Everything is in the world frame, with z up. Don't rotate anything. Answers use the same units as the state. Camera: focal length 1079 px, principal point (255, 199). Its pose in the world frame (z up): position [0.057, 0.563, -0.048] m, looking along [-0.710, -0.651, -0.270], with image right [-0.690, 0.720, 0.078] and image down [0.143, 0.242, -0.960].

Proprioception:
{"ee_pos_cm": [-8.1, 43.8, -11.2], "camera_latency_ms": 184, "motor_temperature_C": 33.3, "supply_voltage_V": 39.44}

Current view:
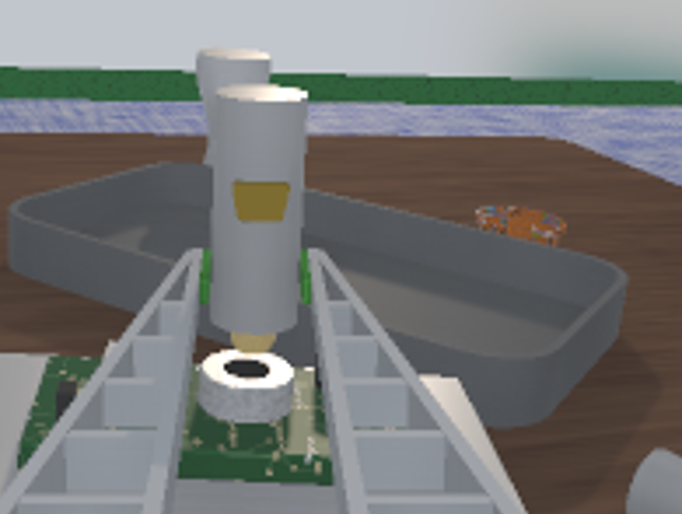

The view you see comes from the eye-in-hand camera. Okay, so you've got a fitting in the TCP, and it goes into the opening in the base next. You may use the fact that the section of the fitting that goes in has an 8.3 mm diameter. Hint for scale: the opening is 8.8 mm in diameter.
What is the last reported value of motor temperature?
33.3 C
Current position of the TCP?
[-8.1, 43.8, -11.2]
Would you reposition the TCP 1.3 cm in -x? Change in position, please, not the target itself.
[-1.3, 0.0, 0.0]
